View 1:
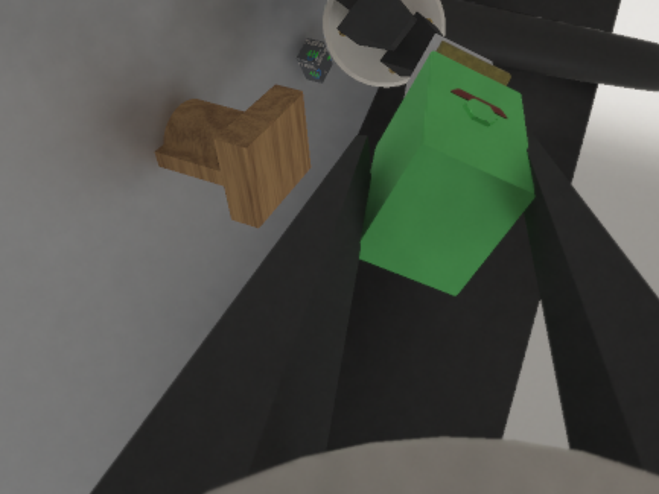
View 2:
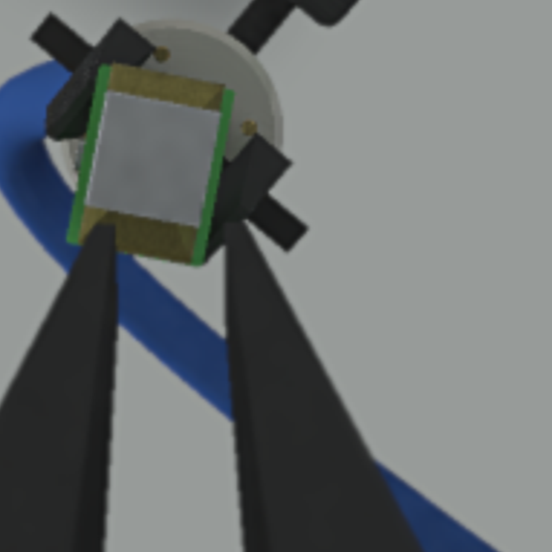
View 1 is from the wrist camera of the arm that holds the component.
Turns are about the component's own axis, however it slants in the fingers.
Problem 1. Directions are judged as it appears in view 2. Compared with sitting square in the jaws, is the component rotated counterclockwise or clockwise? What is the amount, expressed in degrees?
counterclockwise, 29°

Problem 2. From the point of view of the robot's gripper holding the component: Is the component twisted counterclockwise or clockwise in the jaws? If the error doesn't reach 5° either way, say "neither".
clockwise

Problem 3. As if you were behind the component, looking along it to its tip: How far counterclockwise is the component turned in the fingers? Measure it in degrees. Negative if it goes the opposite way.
-29

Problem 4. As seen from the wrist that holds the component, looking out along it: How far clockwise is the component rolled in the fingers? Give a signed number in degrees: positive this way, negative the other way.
29

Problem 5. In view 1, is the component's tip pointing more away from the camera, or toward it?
away
